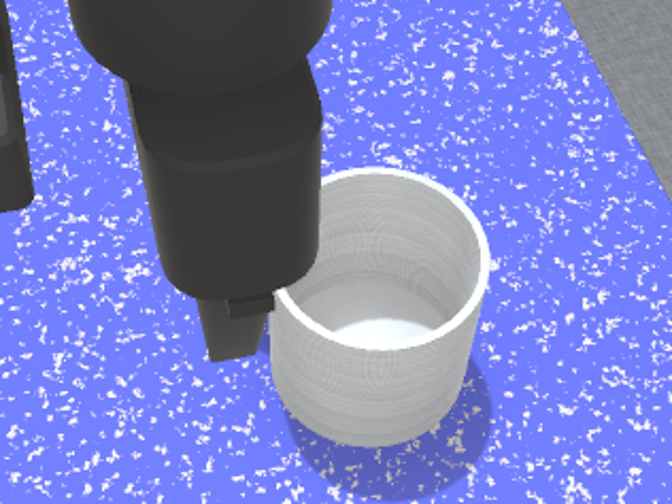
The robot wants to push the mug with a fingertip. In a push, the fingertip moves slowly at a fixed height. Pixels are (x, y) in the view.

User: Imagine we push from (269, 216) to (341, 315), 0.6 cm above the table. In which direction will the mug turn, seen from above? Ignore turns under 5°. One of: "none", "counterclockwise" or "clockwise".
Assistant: none
